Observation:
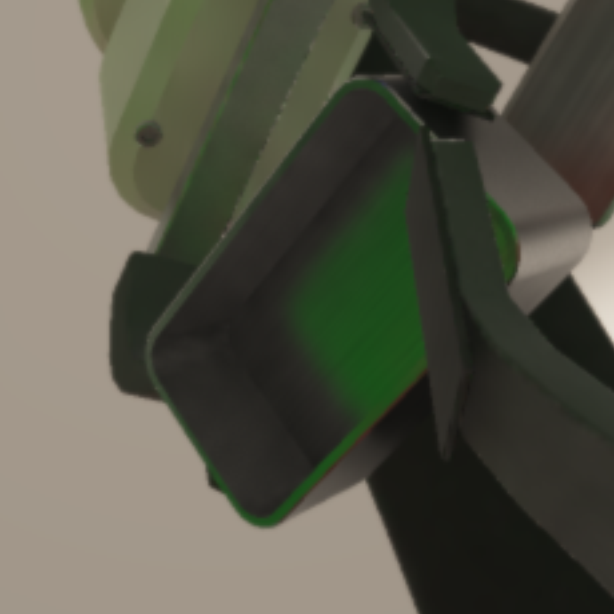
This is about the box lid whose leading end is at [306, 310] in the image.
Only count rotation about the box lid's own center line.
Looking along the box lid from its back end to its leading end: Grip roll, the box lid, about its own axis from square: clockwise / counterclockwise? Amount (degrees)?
12.1 degrees counterclockwise
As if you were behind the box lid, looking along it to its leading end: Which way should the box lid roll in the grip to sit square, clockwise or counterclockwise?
clockwise
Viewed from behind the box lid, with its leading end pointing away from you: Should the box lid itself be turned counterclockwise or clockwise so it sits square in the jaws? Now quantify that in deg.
12.1 degrees clockwise
